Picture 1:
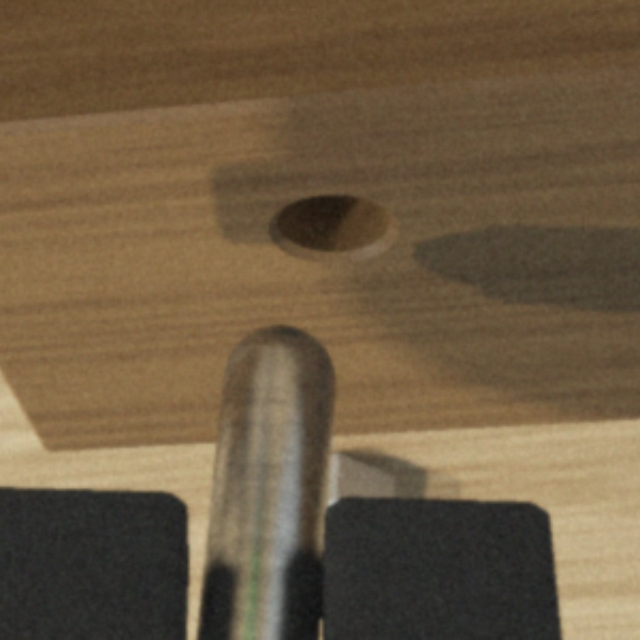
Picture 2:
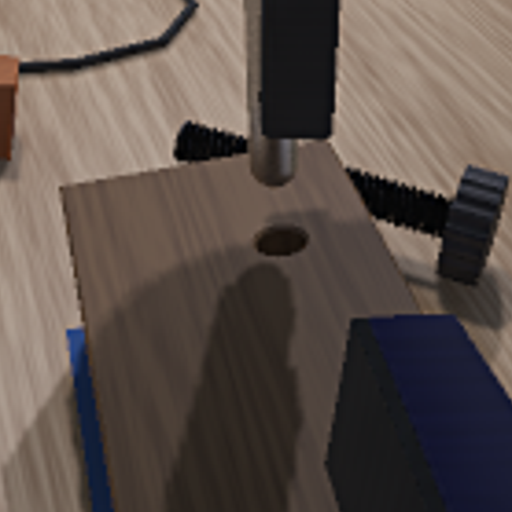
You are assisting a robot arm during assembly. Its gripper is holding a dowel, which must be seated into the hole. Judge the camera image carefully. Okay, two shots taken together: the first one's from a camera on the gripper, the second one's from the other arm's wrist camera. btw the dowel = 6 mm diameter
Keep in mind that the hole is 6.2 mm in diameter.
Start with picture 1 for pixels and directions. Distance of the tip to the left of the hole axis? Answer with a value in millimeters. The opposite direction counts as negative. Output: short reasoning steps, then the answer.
Tip at x=283, y=333, hole at x=333, y=230
Gap along the axis ≈ 6.4 mm
Pushed straight in, it lands at x=283, y=231
Its miss has a component of 49.4 px left
Scale that way ≈ 18.1 px/mm
Offset = 49.4 / 18.1 = 2.7 mm
So: 2.7
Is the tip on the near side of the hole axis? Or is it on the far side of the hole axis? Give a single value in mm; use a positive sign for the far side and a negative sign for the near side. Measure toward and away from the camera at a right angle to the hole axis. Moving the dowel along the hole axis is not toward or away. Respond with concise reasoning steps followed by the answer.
Picture 1: tip at x=283, y=333, hole at x=333, y=230
Picture 2: tip at x=274, y=184, hole at x=280, y=240
Let g be the gap along the axis, d the offset away from picture 1's camera, and s the offset to the right in picture 1
s ≈ -2.7 mm
In picture 1 it looks 5.5 mm out along the axis: 0.85 g + 0.53 d + 0.01 s = 5.5
In picture 2 it looks -0.2 mm across the axis (right is positive): -1.0 d + 0.03 s = -0.2
Solving: g = 6.4 mm, d = 0.1 mm
So: 0.1
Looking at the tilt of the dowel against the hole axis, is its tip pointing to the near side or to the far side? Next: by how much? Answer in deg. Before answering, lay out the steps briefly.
Tip at x=283, y=333
10 mm back along its center line: x=269, y=502
If it were straight, that would be at x=282, y=508
The difference has a component of 5.2 px to the near side
At about 8.36 px/mm, that's 5.2 / 8.36 = 0.6 mm
Its back end leans asin(0.6 / 10) = 3° that way, so its tip points to the far side
So: 3° to the far side
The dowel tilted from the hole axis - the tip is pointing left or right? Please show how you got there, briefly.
Tip at x=283, y=333
10 mm back along its center line: x=269, y=502
If it were straight, that would be at x=282, y=508
The difference has a component of 13.2 px left
At about 19.84 px/mm, that's 13.2 / 19.84 = 0.7 mm
Its back end leans asin(0.7 / 10) = 4° that way, so its tip points right
So: right
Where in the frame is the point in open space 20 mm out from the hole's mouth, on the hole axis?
x=337, y=576
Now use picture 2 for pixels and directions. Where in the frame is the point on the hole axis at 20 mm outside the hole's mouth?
x=268, y=95
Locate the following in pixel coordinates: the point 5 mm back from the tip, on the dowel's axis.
x=273, y=147
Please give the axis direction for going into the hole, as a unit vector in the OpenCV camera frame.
[0.18, 0.86, 0.47]
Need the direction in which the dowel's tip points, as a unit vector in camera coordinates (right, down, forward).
[0.11, 0.90, 0.43]
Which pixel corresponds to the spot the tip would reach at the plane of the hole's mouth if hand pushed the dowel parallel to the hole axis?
x=277, y=228
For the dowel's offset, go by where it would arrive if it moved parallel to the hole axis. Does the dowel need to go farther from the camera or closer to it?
Closer to the camera, by 2.7 mm.
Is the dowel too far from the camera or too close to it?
Too far from the camera, by 2.7 mm.
